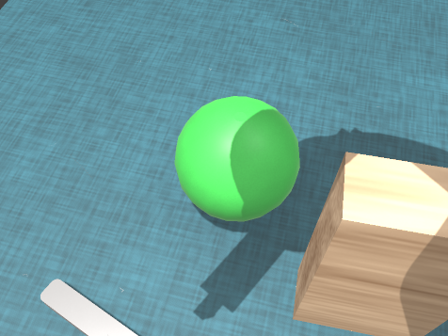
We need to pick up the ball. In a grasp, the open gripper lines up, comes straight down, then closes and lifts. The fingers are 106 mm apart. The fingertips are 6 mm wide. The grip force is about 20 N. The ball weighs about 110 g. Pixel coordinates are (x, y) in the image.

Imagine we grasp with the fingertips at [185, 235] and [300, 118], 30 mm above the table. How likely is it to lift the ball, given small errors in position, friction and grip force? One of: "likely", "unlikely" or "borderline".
likely
